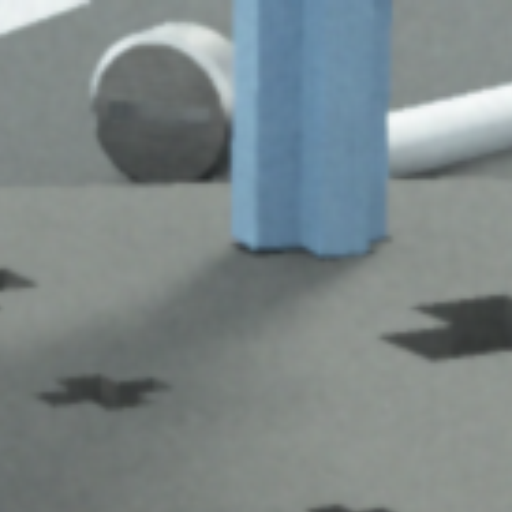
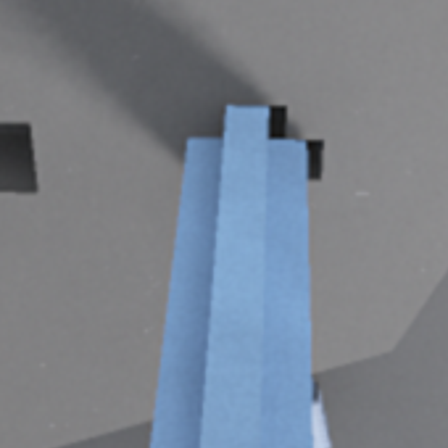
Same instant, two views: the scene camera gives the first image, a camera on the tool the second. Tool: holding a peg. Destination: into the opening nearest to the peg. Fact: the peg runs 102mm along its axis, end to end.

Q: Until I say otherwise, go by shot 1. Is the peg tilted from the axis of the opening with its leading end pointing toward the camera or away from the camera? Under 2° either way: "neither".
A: neither

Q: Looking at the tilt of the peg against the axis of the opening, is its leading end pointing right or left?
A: Left

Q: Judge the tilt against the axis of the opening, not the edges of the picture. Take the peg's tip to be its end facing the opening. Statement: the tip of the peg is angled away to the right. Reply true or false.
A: false

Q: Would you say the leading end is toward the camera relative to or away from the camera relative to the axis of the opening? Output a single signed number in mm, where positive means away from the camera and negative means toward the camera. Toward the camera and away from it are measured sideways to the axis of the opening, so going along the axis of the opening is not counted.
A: -3
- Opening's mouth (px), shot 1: (312, 242)
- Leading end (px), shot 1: (309, 242)
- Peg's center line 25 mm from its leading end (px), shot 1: (312, 64)
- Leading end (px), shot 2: (246, 153)
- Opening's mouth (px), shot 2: (260, 159)
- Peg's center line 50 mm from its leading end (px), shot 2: (237, 349)
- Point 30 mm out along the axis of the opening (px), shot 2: (263, 261)
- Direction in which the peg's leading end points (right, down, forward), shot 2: [0.05, -0.62, 0.78]
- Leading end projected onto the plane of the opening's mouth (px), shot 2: (246, 151)
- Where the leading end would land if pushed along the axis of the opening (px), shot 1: (309, 246)

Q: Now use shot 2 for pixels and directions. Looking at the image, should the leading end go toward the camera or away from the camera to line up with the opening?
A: Away

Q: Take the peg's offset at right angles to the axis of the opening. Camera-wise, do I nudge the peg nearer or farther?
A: farther
